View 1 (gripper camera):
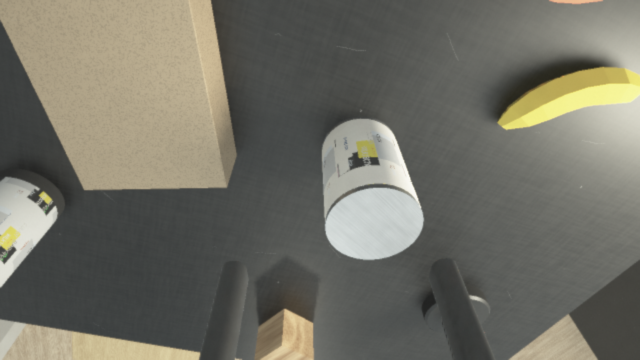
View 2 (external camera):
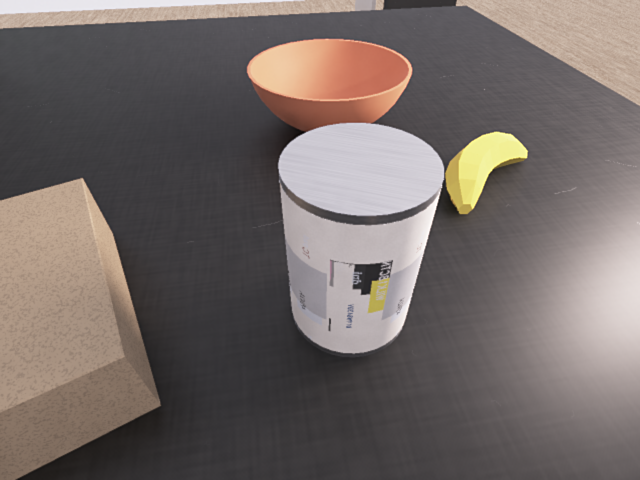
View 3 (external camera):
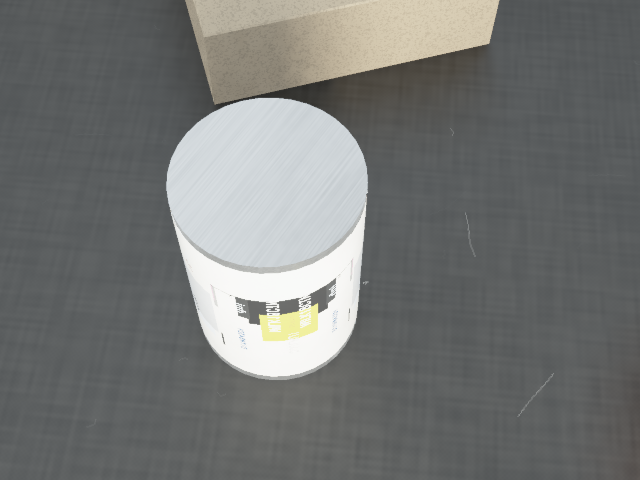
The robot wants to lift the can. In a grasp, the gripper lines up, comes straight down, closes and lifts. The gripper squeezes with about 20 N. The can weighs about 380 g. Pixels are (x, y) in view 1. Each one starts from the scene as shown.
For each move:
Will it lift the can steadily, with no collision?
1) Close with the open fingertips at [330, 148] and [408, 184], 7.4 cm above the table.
No.
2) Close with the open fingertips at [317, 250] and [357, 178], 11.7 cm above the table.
No.
